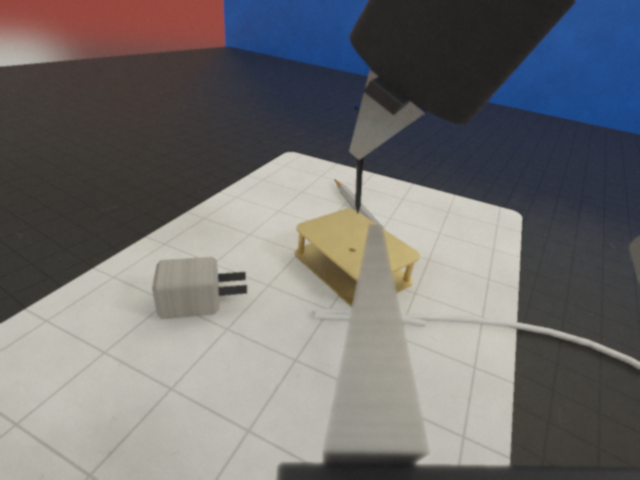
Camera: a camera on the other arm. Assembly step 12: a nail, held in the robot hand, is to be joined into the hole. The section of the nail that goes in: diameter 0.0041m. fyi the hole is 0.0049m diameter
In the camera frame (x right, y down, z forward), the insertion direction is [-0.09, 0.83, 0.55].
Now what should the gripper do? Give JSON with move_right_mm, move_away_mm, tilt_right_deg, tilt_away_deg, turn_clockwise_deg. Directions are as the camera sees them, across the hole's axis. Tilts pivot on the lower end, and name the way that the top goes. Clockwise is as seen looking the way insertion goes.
{"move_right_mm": 0.4, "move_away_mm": 1.7, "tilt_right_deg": 6, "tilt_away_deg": -2, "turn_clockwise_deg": 0}
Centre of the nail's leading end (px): [357, 213]
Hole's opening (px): [352, 250]
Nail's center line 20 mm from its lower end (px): [358, 184]
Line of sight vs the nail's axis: 63 deg
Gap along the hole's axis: 29 mm
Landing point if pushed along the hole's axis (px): [351, 251]
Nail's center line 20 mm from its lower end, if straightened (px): [362, 185]
